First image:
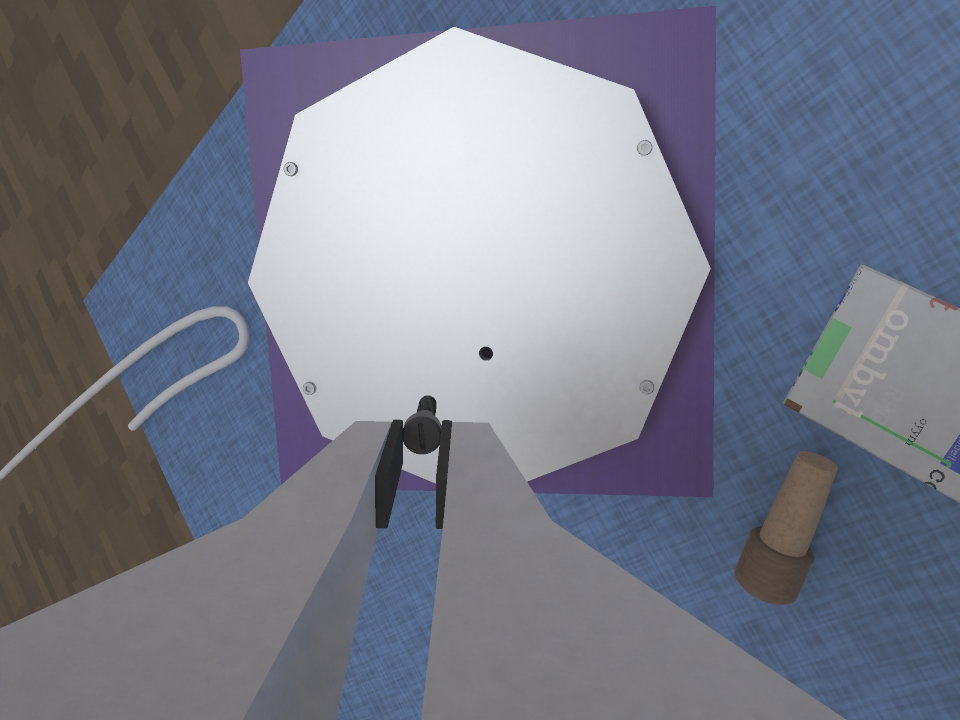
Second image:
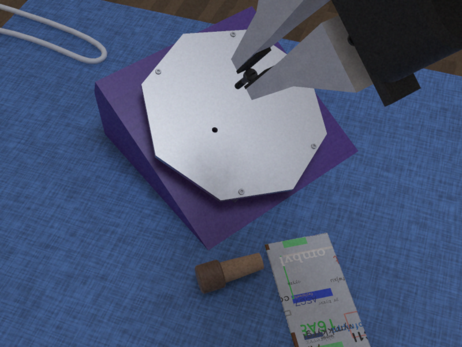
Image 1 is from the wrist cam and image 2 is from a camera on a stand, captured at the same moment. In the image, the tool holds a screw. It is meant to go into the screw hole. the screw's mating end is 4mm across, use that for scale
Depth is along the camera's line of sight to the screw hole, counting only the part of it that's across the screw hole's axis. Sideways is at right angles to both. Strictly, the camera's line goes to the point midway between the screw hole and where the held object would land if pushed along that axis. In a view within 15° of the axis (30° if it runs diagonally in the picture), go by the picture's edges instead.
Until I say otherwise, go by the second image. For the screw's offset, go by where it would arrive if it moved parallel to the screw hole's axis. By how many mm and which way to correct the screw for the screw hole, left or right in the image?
0.9 mm right
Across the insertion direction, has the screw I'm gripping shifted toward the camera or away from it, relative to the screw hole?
It has shifted away from the camera.
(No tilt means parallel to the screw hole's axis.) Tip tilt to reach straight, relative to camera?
7° toward the camera.
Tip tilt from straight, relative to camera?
7° away from the camera.
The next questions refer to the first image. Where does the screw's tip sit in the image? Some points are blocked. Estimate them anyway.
(427, 403)
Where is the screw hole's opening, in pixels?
(485, 353)
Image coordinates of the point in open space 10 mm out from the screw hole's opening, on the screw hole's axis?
(479, 359)
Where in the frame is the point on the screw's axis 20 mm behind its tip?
(422, 431)
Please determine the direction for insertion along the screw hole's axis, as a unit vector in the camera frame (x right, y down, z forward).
[0.19, -0.18, 0.96]
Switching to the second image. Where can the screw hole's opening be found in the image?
(214, 129)
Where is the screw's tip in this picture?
(237, 86)
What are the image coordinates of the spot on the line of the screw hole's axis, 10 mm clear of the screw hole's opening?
(218, 124)
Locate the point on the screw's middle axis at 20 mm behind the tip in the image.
(249, 76)
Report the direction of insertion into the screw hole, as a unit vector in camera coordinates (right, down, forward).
[-0.24, 0.33, 0.91]
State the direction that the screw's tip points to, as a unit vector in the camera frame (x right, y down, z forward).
[-0.33, 0.14, 0.93]
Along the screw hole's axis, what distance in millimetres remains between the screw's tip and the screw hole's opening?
63.0 mm
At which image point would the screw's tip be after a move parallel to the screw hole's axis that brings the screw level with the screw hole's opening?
(214, 128)
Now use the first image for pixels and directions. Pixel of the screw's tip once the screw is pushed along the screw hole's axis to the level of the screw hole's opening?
(482, 352)
